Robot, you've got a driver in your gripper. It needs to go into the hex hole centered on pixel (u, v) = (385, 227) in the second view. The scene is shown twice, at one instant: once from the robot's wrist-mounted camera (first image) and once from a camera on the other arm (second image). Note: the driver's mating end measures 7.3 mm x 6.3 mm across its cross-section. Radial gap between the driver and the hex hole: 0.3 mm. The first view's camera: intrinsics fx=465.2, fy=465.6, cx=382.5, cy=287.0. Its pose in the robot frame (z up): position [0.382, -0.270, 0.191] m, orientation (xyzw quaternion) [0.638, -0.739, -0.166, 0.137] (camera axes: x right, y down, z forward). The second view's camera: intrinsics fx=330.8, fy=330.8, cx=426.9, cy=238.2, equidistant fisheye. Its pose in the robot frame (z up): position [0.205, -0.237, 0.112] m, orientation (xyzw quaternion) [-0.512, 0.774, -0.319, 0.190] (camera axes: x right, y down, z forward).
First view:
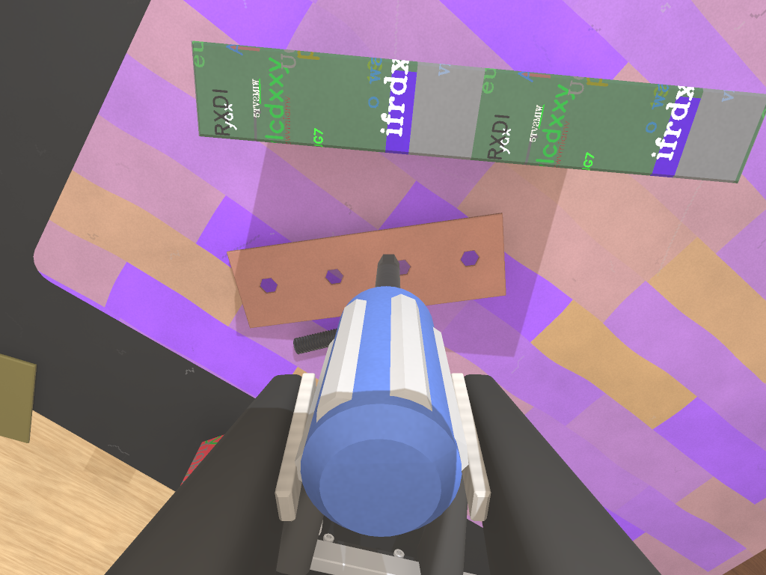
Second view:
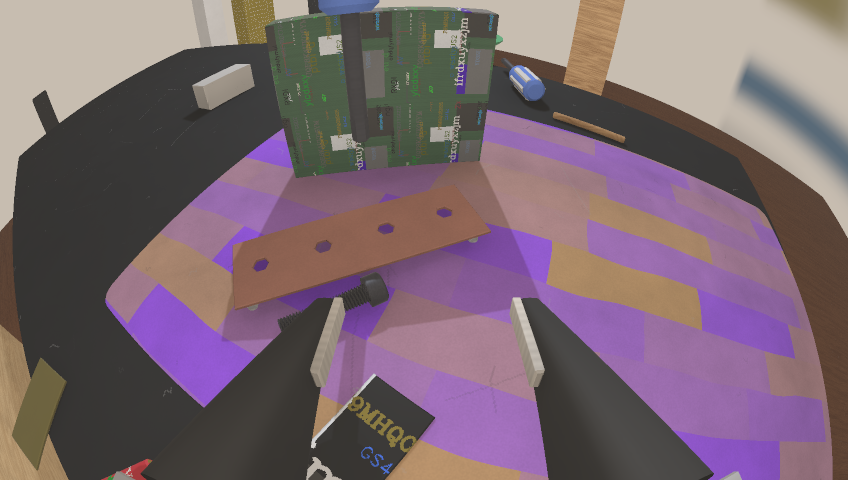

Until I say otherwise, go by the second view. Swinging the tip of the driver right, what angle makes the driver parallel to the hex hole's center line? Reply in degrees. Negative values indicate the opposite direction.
-1
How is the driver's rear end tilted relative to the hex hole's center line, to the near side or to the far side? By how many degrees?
Far side, 6°
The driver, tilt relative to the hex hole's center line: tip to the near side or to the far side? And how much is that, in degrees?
Near side, 6°
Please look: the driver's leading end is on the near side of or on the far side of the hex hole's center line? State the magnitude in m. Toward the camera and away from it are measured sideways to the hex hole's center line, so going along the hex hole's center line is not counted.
Far side, 0.0164 m
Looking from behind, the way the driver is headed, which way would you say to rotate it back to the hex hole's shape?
Counterclockwise.
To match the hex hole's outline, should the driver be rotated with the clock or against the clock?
against
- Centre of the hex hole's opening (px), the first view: (401, 268)
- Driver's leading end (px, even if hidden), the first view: (388, 262)
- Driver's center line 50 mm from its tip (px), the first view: (386, 322)
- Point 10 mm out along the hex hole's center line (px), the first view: (402, 277)
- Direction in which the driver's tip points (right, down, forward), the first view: [0.02, -0.33, 0.94]
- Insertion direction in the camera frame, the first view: [0.01, -0.42, 0.91]
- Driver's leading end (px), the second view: (361, 139)
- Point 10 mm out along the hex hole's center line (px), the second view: (384, 210)
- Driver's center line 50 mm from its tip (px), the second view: (350, 18)
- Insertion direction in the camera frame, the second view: [-0.03, 0.69, 0.72]
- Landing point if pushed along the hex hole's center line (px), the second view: (368, 205)
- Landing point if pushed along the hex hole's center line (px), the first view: (388, 229)
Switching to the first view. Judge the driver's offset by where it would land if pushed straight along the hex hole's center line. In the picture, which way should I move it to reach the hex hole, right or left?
right
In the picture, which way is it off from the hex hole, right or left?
left
